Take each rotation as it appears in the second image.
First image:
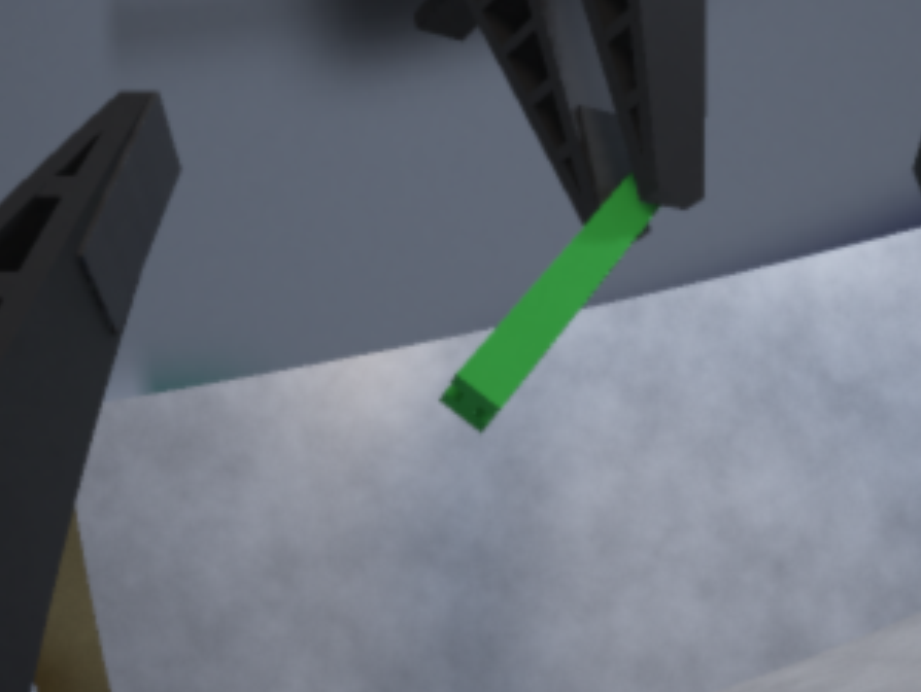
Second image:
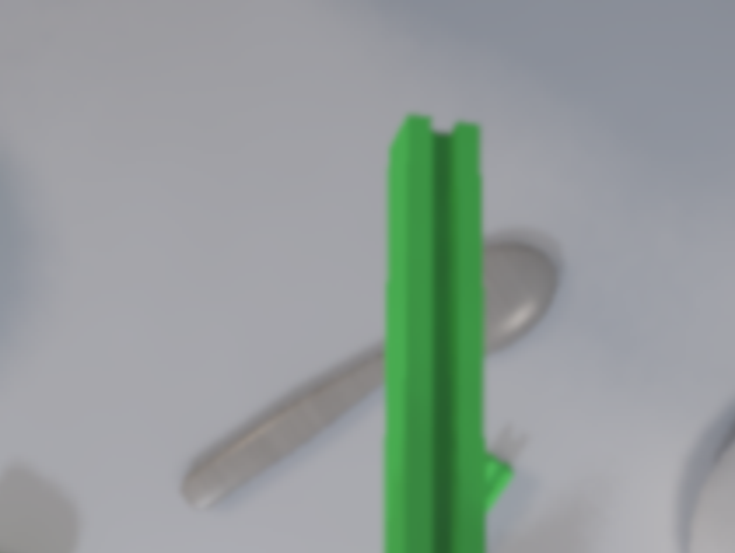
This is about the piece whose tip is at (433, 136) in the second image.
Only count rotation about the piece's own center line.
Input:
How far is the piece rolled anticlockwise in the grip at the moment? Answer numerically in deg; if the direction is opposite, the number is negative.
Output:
-16.6
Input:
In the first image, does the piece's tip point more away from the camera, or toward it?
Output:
toward
